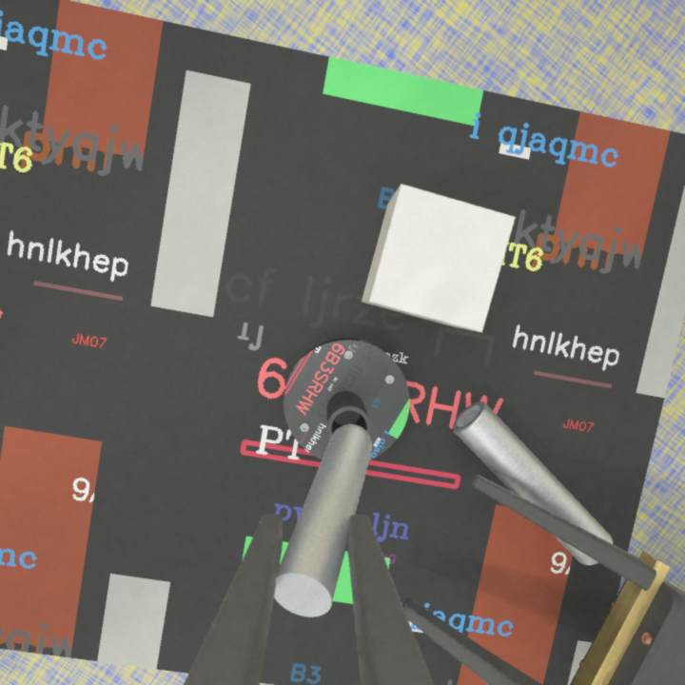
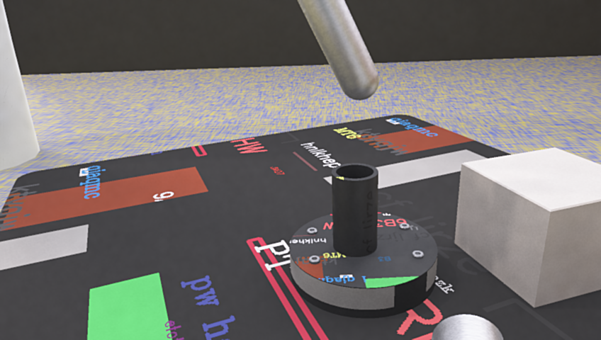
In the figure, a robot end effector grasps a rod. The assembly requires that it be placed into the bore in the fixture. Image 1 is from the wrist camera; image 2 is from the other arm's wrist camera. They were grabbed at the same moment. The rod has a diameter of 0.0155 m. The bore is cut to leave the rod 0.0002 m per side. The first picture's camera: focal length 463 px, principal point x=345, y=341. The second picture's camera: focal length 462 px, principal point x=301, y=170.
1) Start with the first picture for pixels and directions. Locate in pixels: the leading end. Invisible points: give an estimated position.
x=354, y=433
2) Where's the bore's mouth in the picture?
x=349, y=428
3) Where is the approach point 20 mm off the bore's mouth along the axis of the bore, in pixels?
x=352, y=441
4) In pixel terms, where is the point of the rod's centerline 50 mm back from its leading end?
x=319, y=539
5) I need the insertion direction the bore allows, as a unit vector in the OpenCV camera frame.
[-0.05, -0.09, 1.00]
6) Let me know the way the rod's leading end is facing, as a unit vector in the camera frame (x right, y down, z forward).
[0.21, -0.42, 0.88]
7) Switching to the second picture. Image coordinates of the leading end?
x=367, y=97
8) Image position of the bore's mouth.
x=354, y=171
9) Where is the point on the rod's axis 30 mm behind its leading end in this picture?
x=334, y=28
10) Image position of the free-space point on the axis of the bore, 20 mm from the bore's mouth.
x=354, y=125
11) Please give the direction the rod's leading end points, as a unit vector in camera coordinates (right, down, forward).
[0.47, 0.84, 0.29]
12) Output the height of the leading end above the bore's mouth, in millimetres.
30.5 mm
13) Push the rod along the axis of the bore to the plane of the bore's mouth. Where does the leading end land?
x=367, y=168
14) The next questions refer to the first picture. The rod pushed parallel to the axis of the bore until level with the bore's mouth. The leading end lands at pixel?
x=350, y=414
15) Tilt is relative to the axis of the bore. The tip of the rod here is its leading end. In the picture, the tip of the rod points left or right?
right
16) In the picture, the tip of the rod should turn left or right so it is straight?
left
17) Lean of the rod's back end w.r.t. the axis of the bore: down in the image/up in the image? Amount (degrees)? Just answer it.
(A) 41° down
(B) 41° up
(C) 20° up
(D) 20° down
D
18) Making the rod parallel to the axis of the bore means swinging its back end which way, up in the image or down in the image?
up
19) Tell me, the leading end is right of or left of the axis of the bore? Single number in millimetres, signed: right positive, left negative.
0.3
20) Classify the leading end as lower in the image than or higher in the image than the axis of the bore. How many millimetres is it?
higher, 6.4 mm
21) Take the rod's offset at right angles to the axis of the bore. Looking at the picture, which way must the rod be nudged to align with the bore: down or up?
Down
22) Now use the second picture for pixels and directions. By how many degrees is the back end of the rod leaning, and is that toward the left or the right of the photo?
25°, toward the left.
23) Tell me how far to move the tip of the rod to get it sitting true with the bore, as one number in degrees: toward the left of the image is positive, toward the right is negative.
25°
